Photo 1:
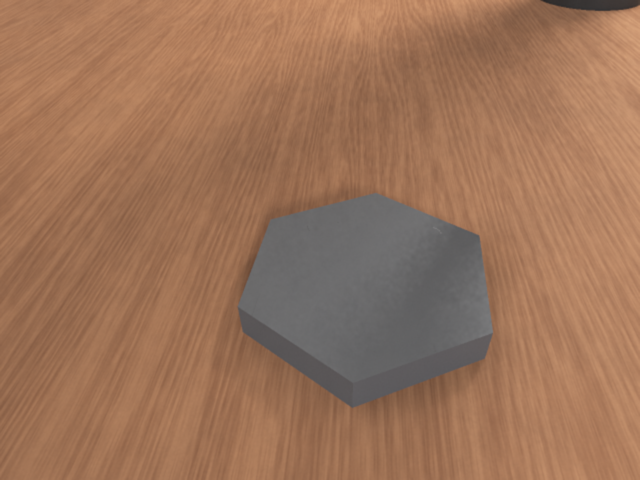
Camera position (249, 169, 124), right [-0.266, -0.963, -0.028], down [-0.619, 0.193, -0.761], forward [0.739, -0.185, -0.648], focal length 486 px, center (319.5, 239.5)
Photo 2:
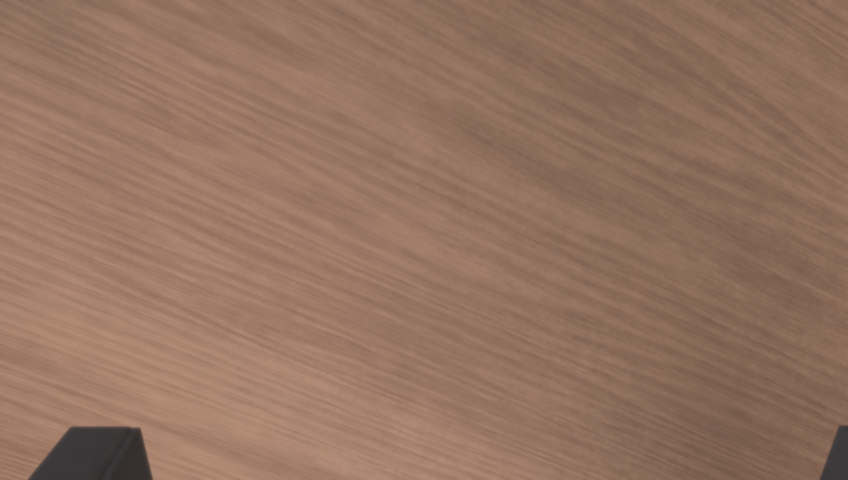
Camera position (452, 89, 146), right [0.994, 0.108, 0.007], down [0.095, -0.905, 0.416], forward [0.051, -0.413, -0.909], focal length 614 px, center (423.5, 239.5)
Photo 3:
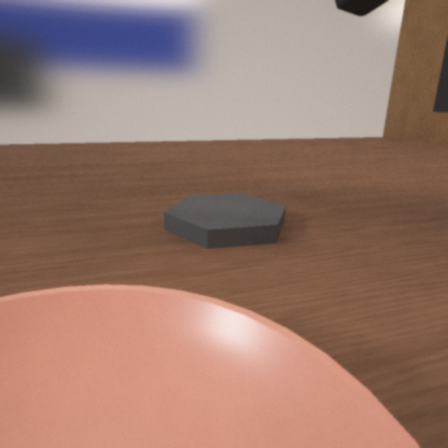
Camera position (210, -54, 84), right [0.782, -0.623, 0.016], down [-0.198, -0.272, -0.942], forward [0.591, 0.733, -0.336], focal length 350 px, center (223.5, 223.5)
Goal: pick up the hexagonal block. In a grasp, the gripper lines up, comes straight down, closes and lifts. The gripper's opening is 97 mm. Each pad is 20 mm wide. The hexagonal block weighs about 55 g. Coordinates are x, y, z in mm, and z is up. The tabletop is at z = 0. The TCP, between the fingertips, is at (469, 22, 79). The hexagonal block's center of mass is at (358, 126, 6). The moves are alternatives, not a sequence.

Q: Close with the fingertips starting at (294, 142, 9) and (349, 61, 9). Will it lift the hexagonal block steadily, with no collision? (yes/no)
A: no

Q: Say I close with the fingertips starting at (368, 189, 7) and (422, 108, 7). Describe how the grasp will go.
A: It slips out as the fingers close.

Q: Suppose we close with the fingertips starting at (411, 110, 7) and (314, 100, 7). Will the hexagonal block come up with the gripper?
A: Yes.

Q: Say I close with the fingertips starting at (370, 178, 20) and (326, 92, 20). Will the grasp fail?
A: Yes.

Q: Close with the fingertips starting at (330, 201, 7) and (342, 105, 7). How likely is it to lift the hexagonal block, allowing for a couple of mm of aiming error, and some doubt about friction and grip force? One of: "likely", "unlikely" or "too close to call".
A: unlikely
